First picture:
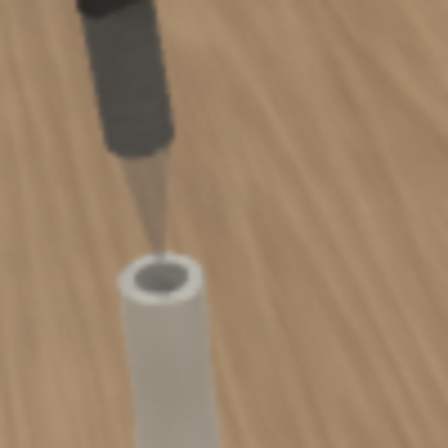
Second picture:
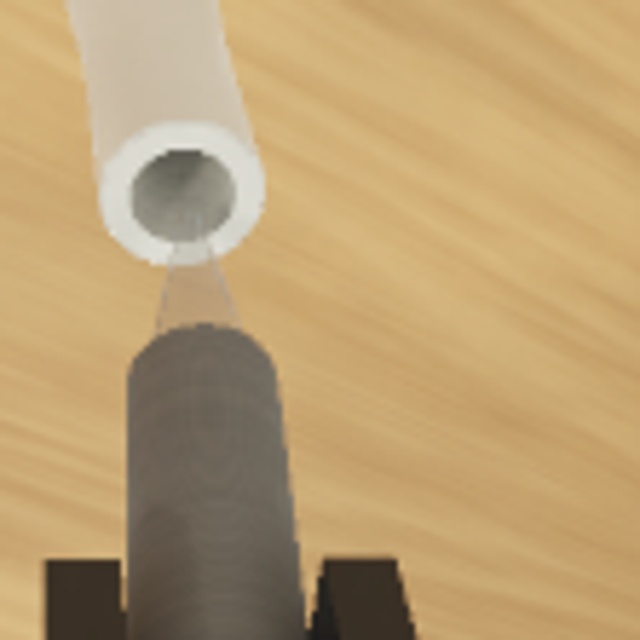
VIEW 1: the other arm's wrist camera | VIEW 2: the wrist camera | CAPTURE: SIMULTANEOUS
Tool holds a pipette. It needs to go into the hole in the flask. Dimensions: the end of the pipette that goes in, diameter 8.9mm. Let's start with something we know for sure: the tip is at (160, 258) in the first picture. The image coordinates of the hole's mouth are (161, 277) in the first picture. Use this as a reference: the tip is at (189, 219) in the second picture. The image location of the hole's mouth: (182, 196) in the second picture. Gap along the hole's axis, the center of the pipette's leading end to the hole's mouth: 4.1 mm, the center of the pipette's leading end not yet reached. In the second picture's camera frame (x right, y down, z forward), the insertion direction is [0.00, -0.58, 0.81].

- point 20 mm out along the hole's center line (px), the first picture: (151, 180)
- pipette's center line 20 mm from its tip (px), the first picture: (143, 158)
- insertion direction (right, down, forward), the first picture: [0.13, 0.79, 0.60]
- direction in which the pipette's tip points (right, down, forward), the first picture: [0.19, 0.80, 0.57]
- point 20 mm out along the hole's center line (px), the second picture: (207, 321)
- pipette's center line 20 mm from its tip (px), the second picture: (199, 356)
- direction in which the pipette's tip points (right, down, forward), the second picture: [0.06, -0.60, 0.80]
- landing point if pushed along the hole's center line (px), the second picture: (185, 196)
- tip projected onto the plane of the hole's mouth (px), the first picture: (162, 277)

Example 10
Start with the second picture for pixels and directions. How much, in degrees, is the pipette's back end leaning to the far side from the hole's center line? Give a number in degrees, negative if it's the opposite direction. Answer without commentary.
1

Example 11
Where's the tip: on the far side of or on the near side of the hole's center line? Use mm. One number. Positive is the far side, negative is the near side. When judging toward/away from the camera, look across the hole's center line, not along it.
0.0

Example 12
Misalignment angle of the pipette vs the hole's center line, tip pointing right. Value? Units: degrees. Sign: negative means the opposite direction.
4

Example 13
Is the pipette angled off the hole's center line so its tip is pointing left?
no

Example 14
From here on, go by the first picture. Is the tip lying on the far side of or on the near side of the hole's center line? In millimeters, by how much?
0.1 mm to the near side
